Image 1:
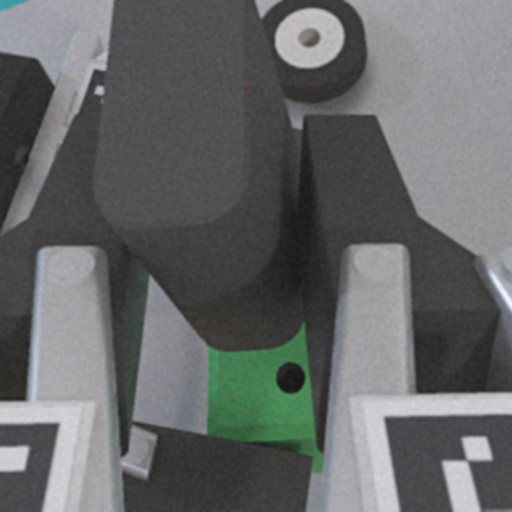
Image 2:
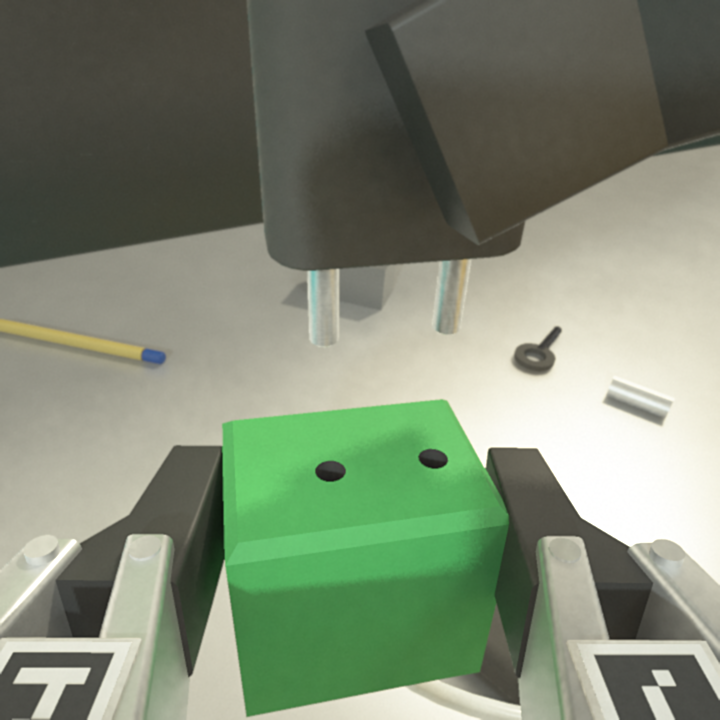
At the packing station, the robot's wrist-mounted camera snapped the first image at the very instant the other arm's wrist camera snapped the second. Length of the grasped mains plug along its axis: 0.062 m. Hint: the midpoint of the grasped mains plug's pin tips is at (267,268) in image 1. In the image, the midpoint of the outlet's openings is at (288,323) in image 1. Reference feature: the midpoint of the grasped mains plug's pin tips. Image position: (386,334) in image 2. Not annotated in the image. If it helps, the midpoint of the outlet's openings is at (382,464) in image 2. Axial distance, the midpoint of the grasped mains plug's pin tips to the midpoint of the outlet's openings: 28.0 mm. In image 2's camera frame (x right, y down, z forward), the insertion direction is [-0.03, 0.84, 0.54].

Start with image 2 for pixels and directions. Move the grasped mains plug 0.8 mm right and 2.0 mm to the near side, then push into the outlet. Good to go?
Not yet. That move goes the wrong way. Swing the grasped mains plug's back end 5° to the far side, pivoting on its tip. Move the grasped mains plug 0.8 mm right and 2.0 mm to the far side. Then slide it straight in.

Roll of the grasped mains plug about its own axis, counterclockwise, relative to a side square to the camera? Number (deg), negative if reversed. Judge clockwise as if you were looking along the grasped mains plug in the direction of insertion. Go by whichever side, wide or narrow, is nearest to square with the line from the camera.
16
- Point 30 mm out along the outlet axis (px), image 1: (277,271)
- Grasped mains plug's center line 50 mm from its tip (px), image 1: (198,123)
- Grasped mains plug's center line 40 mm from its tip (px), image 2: (405,38)
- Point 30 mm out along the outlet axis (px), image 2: (392,317)
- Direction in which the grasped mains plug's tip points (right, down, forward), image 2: [-0.03, 0.80, 0.60]
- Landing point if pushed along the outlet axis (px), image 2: (377,472)
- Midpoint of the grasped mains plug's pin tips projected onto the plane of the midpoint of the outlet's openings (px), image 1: (279,317)

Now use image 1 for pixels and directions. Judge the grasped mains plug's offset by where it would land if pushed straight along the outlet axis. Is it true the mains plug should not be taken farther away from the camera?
Yes

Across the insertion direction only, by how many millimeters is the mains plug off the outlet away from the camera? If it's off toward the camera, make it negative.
+1.6 mm
